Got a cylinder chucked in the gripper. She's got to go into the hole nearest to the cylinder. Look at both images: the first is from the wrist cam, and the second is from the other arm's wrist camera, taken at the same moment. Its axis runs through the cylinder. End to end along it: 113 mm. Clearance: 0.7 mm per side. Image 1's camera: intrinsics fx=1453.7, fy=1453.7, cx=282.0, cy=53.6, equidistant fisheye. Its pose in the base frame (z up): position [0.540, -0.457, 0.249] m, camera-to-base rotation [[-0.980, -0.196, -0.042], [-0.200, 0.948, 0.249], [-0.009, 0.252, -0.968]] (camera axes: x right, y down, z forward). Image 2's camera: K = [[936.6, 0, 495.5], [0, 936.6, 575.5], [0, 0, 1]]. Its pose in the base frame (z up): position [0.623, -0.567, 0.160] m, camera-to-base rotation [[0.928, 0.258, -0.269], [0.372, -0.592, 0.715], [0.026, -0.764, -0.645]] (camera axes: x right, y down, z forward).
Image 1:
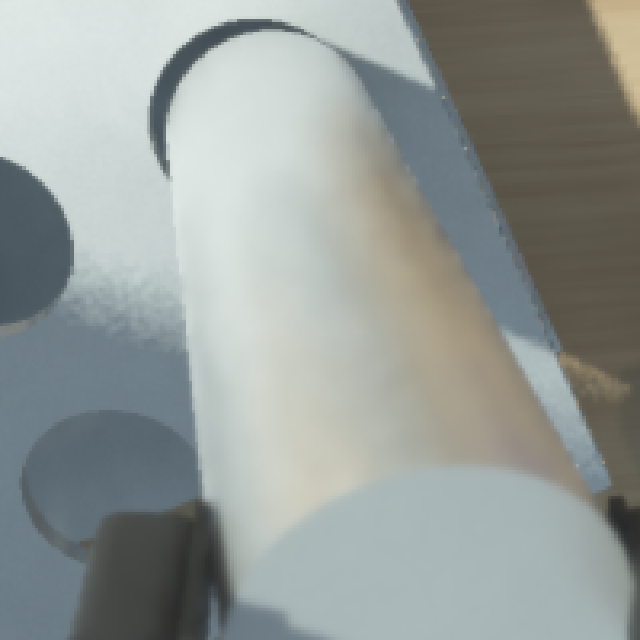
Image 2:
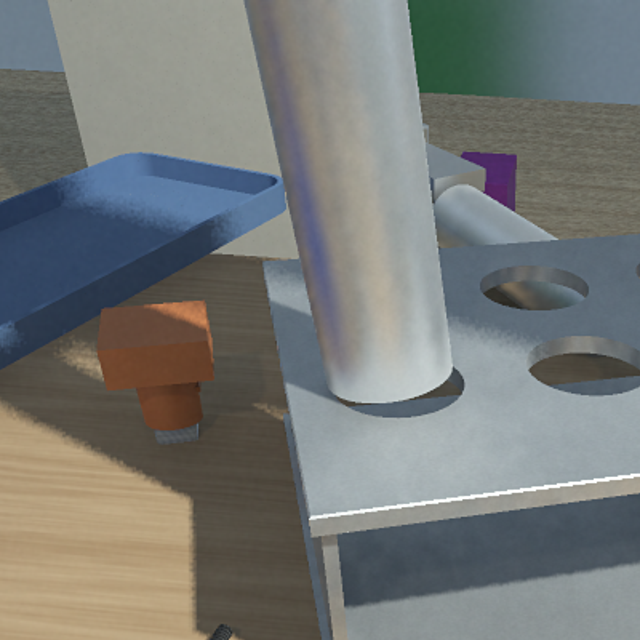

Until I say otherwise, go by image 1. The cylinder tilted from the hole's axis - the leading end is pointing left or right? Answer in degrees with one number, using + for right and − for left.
-7
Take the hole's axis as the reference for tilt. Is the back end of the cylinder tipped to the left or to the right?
right
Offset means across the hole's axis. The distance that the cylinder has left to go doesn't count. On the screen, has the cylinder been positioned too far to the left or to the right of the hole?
It has been positioned too far to the right.
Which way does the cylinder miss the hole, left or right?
right
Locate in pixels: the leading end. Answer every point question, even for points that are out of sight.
(270, 131)
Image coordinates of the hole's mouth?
(255, 122)
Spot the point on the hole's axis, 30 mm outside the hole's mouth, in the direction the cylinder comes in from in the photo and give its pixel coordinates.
(248, 196)
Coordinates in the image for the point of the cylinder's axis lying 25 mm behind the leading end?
(290, 194)
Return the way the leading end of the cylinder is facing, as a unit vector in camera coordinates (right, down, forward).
[-0.11, -0.26, 0.96]
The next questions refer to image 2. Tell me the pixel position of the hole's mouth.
(398, 383)
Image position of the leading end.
(389, 372)
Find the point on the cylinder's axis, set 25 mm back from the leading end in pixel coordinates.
(371, 264)
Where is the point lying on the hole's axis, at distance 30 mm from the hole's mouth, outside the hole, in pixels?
(392, 254)
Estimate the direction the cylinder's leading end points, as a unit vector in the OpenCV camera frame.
[0.09, 0.78, 0.62]
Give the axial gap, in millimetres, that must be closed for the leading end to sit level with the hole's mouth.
2.3 mm
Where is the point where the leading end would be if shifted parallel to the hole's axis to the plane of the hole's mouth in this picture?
(390, 381)
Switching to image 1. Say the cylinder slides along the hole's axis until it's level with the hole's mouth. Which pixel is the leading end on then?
(270, 126)
